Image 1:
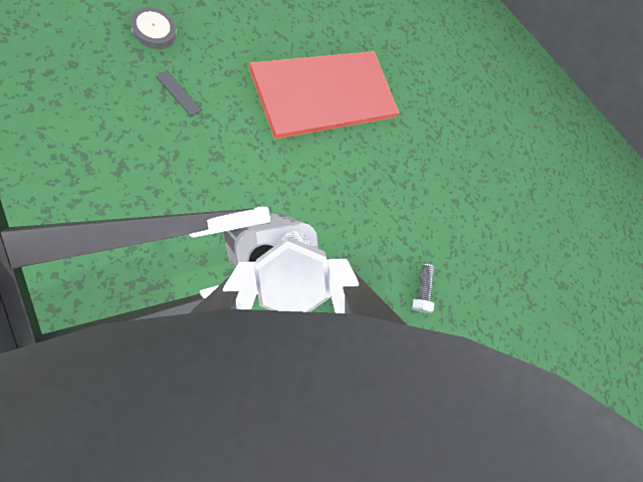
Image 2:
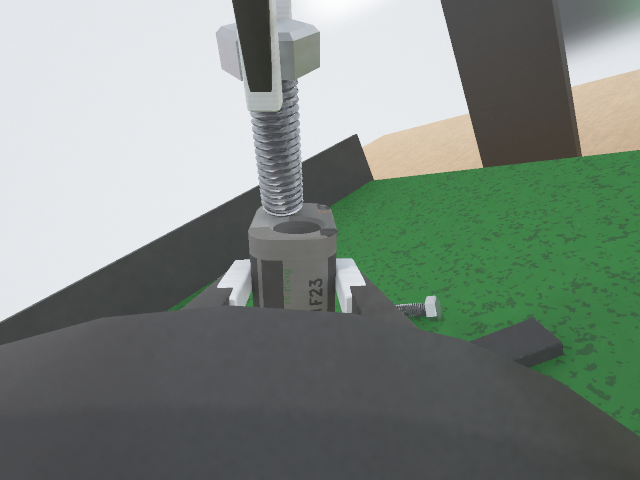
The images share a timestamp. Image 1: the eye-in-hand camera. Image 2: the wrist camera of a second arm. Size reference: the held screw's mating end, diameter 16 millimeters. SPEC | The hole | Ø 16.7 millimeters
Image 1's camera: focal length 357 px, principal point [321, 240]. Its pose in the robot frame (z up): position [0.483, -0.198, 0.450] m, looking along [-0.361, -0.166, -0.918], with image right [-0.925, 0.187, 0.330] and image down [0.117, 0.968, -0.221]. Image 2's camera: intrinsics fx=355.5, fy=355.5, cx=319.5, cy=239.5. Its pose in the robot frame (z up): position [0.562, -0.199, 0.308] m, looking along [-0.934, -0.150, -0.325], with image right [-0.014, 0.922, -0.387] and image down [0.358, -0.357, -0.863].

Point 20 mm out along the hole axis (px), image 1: [276, 271]
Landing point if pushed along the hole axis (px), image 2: [283, 212]
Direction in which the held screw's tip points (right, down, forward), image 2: [0.01, 0.77, 0.64]
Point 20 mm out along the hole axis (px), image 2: [296, 165]
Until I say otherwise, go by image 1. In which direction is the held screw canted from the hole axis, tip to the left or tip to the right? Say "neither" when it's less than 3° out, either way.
Right
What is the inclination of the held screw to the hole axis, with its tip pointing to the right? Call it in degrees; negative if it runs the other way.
18.7
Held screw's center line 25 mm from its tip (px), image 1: [294, 258]
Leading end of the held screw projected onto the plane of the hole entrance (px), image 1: [293, 245]
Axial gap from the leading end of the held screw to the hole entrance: 2.5 mm
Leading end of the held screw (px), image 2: [282, 205]
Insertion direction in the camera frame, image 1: [-0.38, -0.18, 0.91]
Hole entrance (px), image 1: [266, 261]
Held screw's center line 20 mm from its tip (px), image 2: [278, 157]
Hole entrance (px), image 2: [297, 224]
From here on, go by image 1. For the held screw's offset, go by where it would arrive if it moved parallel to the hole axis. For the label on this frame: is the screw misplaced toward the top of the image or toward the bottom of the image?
Top
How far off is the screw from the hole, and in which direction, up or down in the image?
7.1 mm up
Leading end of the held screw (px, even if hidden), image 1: [294, 246]
